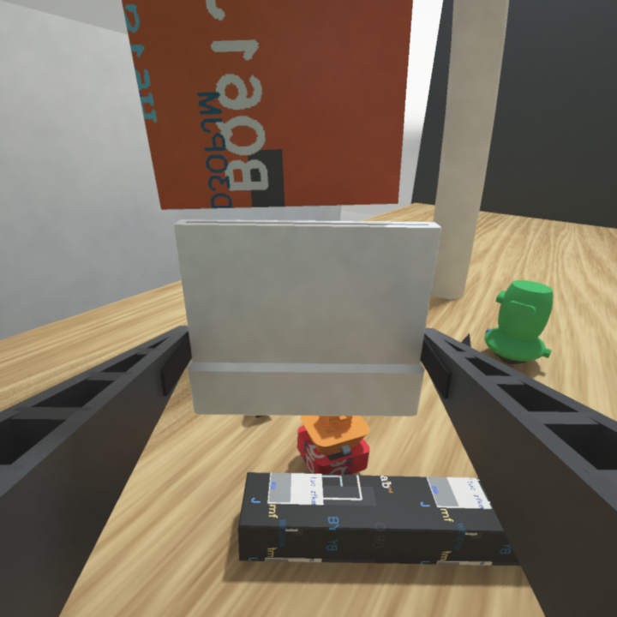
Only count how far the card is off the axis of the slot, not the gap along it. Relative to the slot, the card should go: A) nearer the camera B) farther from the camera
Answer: A
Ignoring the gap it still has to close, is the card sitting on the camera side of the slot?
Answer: No
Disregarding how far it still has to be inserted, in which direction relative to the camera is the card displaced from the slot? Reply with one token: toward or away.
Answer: away
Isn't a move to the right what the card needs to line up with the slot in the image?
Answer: Yes
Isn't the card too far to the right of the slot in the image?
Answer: No
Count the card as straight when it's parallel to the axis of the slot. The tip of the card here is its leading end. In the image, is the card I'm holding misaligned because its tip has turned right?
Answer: Yes
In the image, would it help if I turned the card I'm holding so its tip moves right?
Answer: No
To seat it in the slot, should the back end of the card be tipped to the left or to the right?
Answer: right
